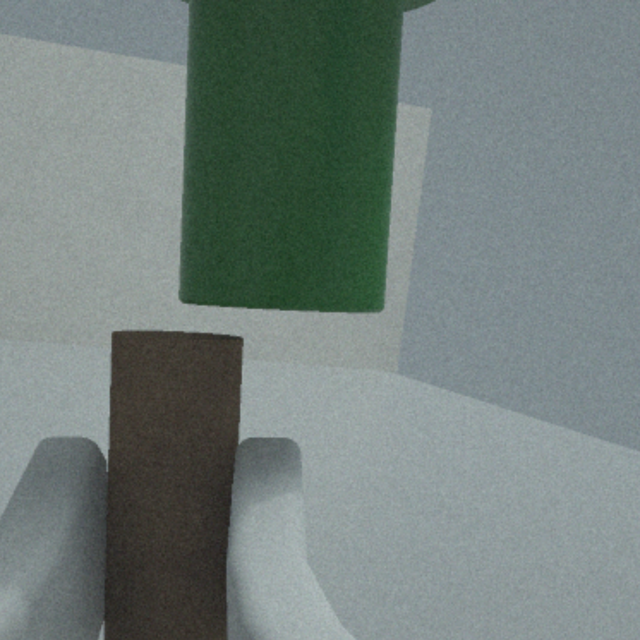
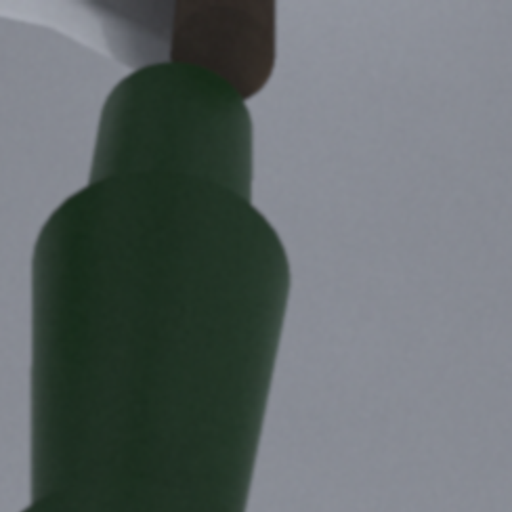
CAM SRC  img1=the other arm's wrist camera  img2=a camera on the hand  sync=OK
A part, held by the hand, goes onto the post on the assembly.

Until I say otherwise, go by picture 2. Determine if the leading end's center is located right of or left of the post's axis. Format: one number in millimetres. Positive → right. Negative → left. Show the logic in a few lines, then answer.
Leading end at (176, 132), post at (222, 57)
Gap along the axis ≈ 2.6 mm
Pushed straight on, it lands at (177, 118)
Its miss has a component of 40.1 px left
Scale that way ≈ 9.91 px/mm
Offset = 40.1 / 9.91 = 4.0 mm
Answer: -4.0
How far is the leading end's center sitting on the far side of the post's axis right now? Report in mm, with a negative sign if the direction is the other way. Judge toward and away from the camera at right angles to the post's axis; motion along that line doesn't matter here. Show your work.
Picture 2: leading end at (176, 132), post at (222, 57)
Picture 1: leading end at (280, 307), post at (178, 334)
Let g be the gap along the axis, d the offset away from picture 2's camera, and s the offset to the right in picture 2
s ≈ -4.0 mm
In picture 2 it looks 7.4 mm out along the axis: 0.48 g + 0.88 d + 0.03 s = 7.4
In picture 1 it looks 2.4 mm out along the axis: 1.0 g + 0.01 d + 0.06 s = 2.4
Solving: g = 2.6 mm, d = 7.1 mm
Answer: 7.1
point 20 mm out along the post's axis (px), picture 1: (187, 72)
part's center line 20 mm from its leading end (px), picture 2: (163, 254)
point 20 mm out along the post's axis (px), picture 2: (215, 173)
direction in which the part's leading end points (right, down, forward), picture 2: [0.05, -0.76, 0.65]
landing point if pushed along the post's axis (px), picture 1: (279, 341)
